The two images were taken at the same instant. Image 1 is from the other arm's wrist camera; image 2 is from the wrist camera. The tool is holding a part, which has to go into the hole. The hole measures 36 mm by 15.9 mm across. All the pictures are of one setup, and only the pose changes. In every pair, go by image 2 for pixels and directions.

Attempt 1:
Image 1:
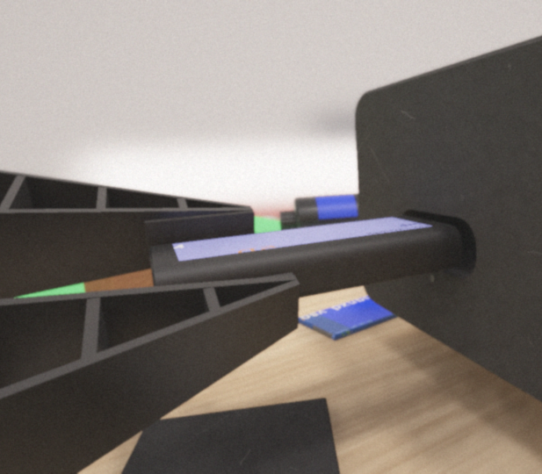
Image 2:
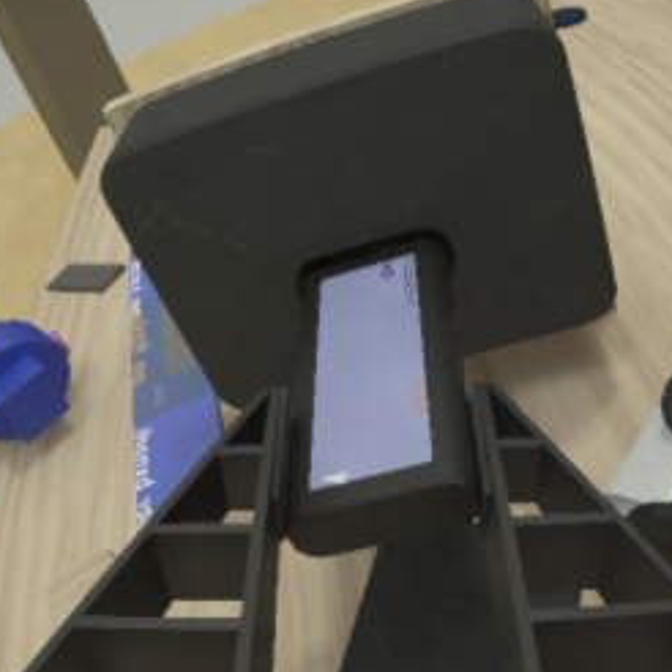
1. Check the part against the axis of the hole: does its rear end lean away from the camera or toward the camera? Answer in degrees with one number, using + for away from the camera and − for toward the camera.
0
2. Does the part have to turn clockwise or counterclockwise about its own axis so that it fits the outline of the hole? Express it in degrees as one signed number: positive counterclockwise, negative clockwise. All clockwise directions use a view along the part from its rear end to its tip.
0
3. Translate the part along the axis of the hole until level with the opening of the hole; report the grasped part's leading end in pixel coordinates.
(375, 269)

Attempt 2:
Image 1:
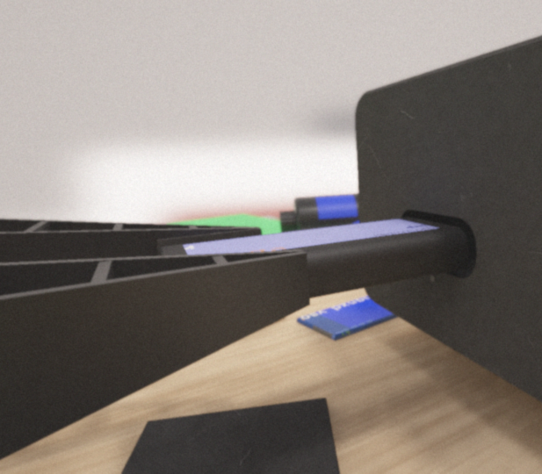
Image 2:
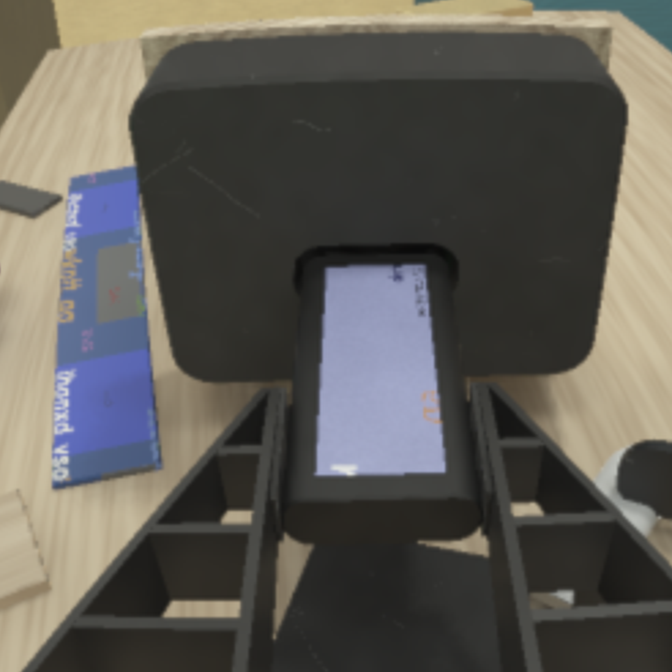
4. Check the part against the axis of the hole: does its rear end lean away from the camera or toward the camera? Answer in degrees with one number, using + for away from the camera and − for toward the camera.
0
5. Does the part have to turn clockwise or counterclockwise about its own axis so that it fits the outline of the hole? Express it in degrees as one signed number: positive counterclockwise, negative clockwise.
0
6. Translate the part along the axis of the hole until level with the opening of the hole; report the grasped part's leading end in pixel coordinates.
(375, 275)

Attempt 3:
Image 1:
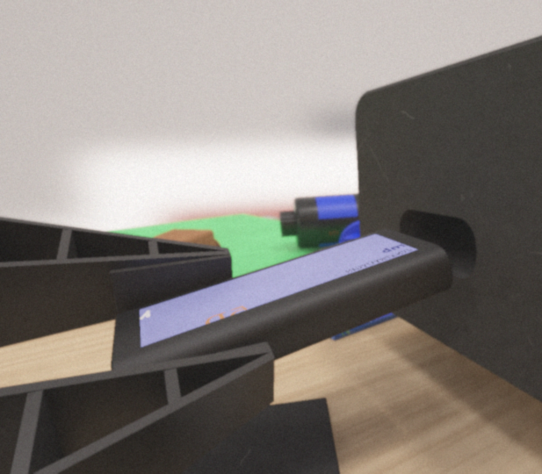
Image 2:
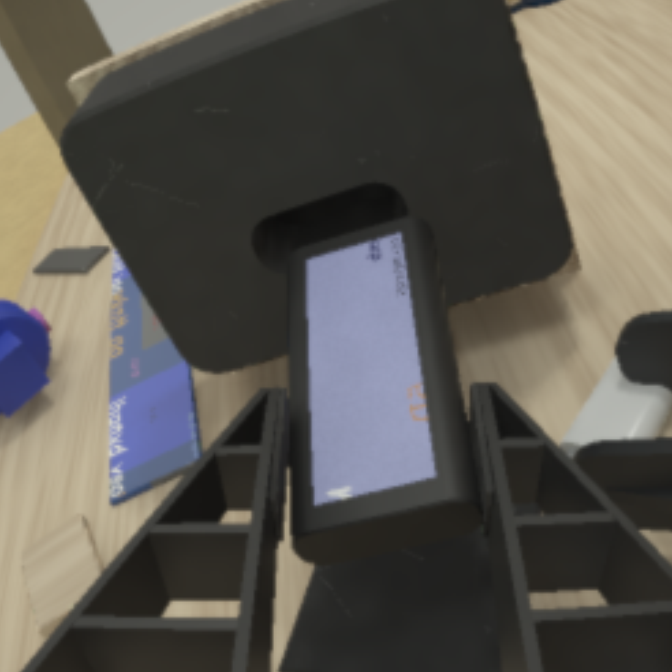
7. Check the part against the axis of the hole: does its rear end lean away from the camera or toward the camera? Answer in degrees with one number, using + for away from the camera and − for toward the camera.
9
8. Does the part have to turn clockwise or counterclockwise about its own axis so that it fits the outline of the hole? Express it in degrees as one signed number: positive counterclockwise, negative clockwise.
2
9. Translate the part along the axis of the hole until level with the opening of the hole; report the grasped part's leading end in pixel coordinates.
(360, 225)

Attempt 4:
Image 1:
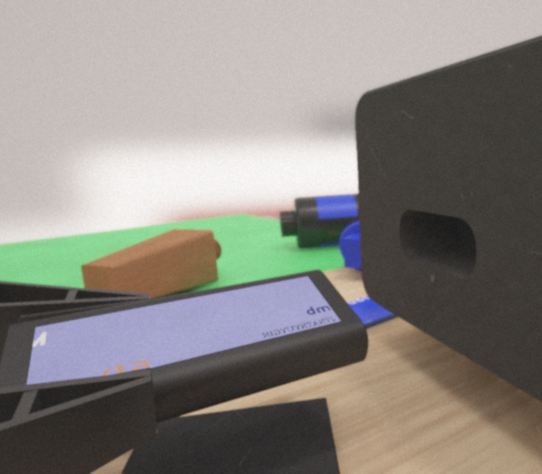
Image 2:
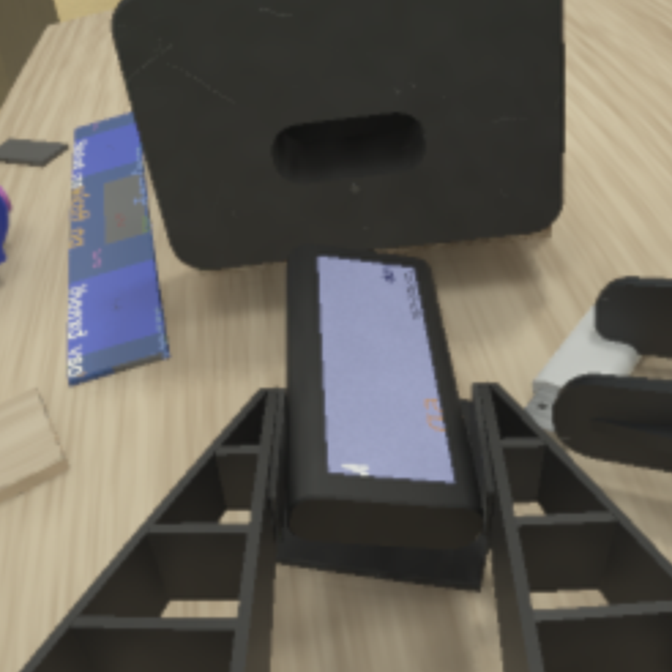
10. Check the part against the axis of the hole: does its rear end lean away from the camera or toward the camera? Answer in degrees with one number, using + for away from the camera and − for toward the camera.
0
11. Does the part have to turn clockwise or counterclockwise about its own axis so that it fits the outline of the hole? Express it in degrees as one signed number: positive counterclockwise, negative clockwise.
18
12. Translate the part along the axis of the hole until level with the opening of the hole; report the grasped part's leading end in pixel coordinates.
(357, 202)
